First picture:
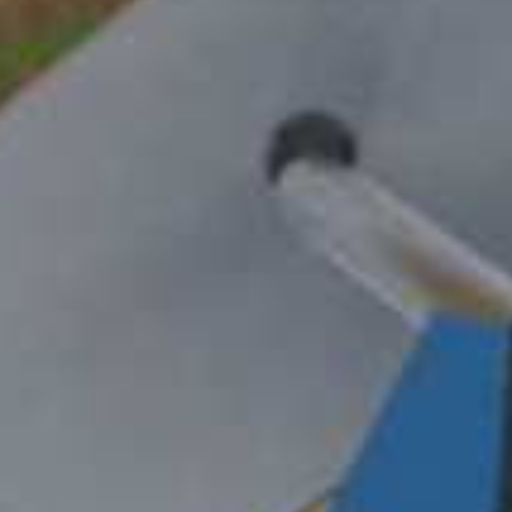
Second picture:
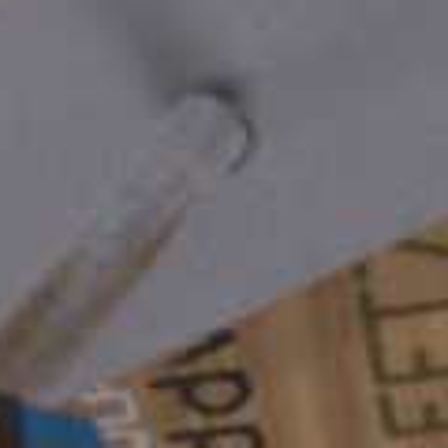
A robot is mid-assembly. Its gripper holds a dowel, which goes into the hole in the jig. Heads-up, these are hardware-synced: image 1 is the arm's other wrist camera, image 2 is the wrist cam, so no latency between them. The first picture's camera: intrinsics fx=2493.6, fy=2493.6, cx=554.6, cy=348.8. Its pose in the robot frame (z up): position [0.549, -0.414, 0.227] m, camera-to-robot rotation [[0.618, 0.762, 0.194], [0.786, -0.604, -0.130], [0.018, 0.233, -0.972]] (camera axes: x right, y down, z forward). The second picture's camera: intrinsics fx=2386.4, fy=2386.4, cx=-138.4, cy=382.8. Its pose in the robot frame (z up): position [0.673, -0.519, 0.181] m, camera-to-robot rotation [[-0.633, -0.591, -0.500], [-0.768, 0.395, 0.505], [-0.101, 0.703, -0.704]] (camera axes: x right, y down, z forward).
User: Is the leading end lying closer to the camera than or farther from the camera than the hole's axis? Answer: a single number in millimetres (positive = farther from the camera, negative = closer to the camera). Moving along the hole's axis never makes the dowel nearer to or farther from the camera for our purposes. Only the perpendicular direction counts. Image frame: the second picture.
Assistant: -2.6
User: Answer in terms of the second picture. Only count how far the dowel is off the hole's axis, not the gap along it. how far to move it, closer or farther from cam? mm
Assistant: farther, 2.6 mm
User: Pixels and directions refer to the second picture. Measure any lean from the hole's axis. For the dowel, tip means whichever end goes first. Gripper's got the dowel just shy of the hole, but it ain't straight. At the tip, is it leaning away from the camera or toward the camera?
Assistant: Away
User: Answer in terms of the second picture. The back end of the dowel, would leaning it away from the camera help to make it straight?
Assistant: Yes
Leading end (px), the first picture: (314, 192)
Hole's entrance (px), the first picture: (312, 158)
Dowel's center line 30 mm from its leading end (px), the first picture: (451, 293)
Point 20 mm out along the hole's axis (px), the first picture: (291, 200)
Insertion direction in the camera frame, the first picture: [-0.02, -0.23, 0.97]
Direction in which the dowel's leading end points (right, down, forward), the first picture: [-0.41, -0.30, 0.86]
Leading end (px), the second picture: (208, 130)
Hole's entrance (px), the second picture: (209, 142)
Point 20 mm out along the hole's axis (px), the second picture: (209, 302)
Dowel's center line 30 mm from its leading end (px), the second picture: (52, 322)
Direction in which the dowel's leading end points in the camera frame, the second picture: [0.49, -0.55, 0.67]
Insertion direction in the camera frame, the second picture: [0.10, -0.70, 0.70]
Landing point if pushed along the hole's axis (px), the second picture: (208, 118)
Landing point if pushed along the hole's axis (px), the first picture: (315, 189)
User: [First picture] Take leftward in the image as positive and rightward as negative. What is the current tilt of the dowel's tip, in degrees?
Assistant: 23.5°
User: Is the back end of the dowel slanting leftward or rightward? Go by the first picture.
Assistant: It slants rightward.
